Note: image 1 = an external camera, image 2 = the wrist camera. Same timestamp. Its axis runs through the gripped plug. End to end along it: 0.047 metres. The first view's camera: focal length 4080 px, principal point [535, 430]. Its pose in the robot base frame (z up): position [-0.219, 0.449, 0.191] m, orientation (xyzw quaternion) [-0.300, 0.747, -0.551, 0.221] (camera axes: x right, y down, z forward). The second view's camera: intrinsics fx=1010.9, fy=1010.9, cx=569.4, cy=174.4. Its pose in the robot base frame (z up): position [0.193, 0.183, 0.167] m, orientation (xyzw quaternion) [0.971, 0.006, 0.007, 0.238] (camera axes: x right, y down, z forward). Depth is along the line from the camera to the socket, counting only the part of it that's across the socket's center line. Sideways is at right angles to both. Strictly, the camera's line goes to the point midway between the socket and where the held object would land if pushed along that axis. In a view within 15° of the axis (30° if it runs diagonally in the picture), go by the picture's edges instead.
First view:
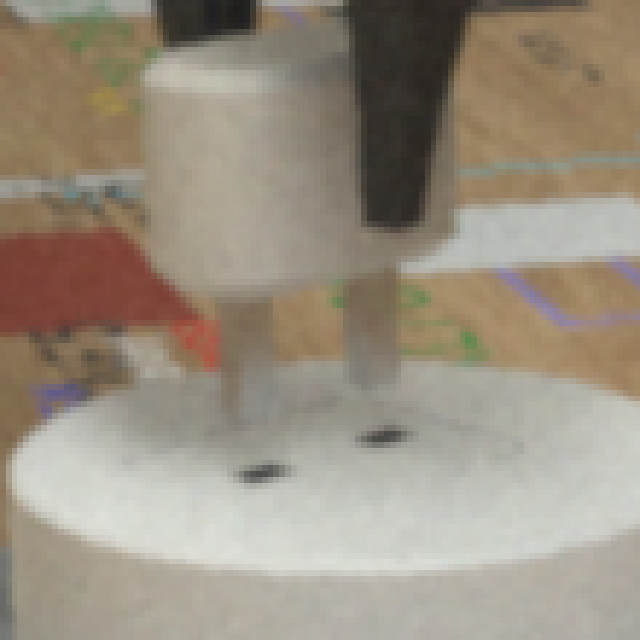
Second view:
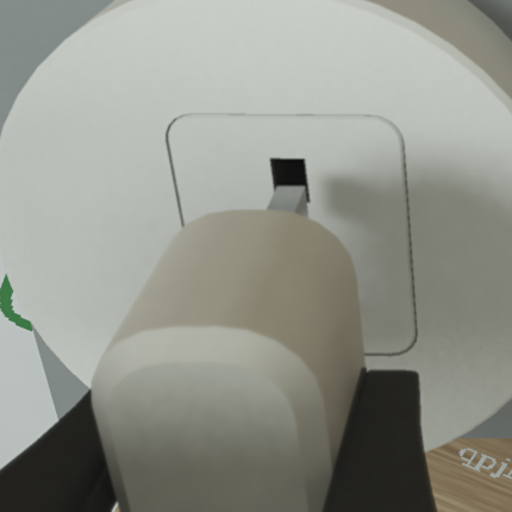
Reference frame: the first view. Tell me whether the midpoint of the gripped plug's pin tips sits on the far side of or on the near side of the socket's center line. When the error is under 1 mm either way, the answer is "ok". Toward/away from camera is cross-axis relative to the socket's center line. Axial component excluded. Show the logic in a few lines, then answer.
The first view: leading end at [313, 400], socket at [324, 455]
The second view: leading end at [302, 268], socket at [298, 242]
Let g be the gap along the axis, d the offset away from the first view's camera, and s the offset to the right in the first view
s ≈ -1.4 mm
In the first view it looks 7.2 mm out along the axis: 0.95 g + 0.3 d = 7.2
In the second view it looks 2.0 mm across the axis (right is positive): 0.95 d - 0.3 s = 2.0
Solving: g = 7.1 mm, d = 1.7 mm
Answer: far side

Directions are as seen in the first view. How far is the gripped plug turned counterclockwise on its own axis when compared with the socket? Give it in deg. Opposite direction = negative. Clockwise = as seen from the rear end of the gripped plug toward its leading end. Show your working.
Across its leading end, its midline runs from [232, 423] to [390, 378]
Matched to the socket, that would run from [232, 423] to [390, 378]
So it's rolled about 0°
Answer: 0

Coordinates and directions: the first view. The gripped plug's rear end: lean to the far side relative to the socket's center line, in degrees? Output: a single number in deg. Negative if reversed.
+1

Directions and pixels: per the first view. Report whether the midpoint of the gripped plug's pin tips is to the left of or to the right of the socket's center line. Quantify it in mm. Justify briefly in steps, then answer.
Leading end at [313, 400], socket at [324, 455]
Gap along the axis ≈ 7.0 mm
Pushed straight in, it lands at [313, 451]
Its miss has a component of 10.8 px left
Scale that way ≈ 7.65 px/mm
Offset = 10.8 / 7.65 = 1.4 mm
Answer: 1.4 mm left

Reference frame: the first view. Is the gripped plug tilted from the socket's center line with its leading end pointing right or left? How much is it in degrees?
1° right
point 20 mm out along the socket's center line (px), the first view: [322, 307]
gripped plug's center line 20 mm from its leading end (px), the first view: [306, 251]
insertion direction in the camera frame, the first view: [0.00, 0.96, 0.29]
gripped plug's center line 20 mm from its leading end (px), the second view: [273, 349]
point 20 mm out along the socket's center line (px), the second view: [265, 318]
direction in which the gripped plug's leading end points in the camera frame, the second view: [-0.04, -0.46, 0.89]
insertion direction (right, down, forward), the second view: [-0.01, -0.46, 0.89]
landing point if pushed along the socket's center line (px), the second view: [312, 243]
